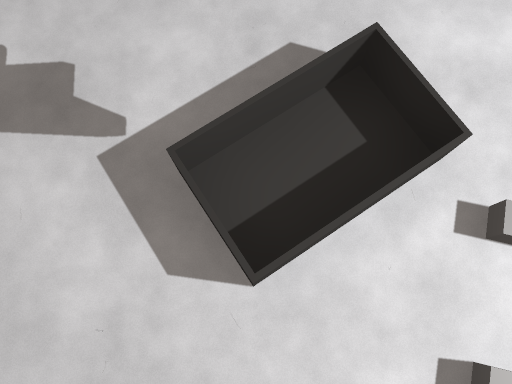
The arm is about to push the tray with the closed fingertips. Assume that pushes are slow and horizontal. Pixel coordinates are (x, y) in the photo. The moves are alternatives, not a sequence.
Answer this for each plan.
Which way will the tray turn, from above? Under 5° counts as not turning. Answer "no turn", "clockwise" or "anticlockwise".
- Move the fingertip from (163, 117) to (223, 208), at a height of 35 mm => anticlockwise
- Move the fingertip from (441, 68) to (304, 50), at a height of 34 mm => anticlockwise
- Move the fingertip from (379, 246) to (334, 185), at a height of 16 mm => no turn
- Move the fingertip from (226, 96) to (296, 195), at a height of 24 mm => anticlockwise
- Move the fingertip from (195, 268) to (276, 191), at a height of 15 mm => no turn
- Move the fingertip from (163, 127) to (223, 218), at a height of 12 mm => anticlockwise
